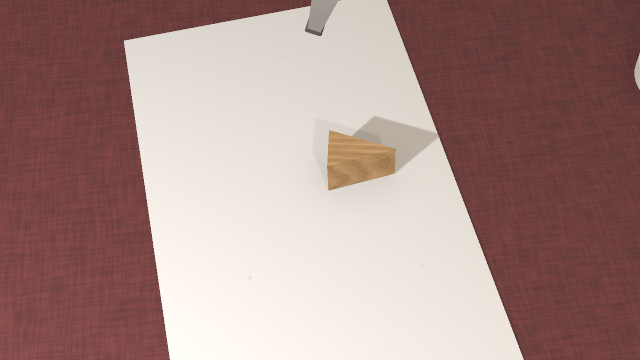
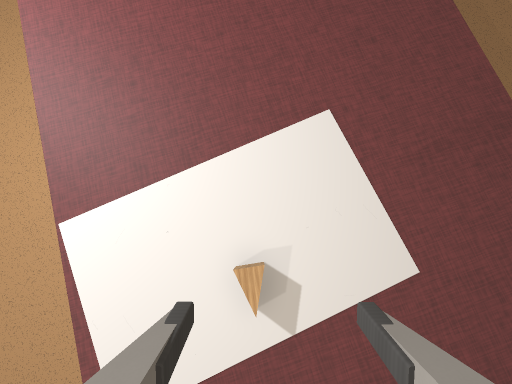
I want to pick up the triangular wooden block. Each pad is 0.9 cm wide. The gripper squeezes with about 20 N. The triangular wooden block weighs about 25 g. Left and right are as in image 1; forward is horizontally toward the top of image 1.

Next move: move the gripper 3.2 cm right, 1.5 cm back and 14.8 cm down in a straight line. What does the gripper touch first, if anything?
Nothing
